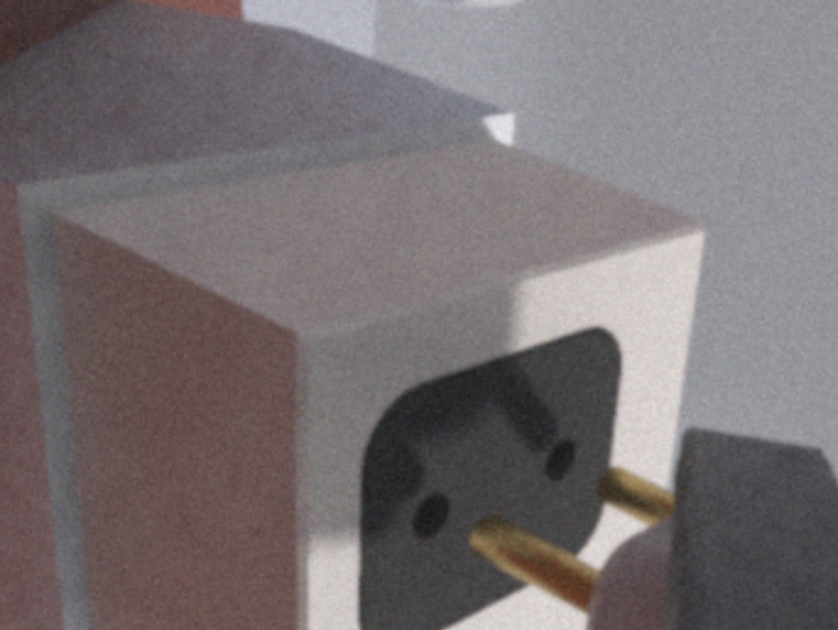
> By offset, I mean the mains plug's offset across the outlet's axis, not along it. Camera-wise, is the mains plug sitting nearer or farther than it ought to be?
farther
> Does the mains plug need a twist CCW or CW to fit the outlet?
It needs a 3° twist CCW.
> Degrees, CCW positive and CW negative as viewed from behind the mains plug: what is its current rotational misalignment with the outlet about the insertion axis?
-3°
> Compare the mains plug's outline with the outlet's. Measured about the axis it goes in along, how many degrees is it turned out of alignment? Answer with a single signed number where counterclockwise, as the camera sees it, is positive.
-3 degrees
